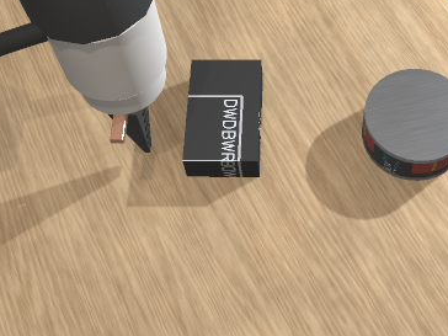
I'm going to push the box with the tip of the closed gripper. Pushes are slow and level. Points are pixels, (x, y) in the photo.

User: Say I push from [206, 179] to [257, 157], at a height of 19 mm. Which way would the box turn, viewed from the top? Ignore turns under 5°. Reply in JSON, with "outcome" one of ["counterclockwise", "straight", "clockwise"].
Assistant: {"outcome": "counterclockwise"}
